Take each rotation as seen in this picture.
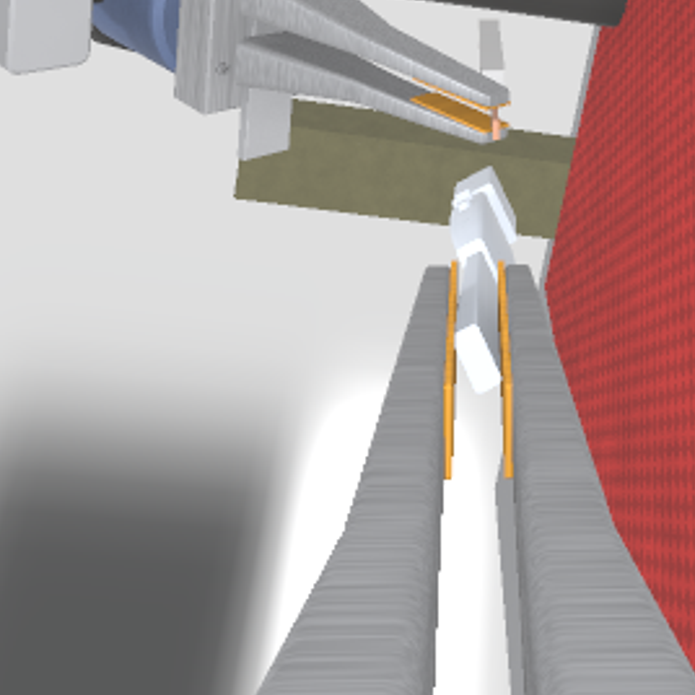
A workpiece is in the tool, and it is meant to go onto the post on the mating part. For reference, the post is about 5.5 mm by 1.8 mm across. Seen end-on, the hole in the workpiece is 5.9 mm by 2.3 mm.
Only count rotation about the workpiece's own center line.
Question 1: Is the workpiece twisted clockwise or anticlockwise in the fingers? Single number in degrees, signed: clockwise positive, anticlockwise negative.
-25.7
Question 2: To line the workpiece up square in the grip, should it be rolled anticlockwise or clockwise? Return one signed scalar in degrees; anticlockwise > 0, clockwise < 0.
-25.7
